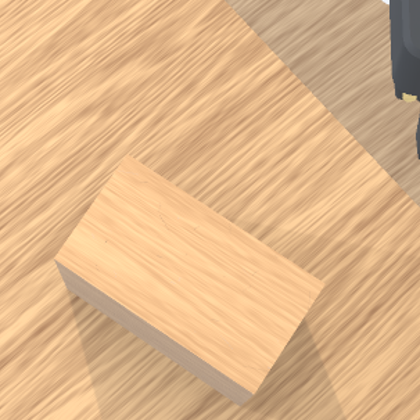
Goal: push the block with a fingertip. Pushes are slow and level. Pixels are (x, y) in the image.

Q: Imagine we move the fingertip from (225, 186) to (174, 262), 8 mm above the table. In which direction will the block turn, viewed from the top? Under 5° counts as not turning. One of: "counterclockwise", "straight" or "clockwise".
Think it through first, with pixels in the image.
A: In the image, it goes mostly down.
The center of mass is at (186, 286). Projected to the push's height, it's at (184, 297).
The push's line passes left of the center of mass.
Pushing down, left of the center of mass, turns it counterclockwise.
Answer: counterclockwise
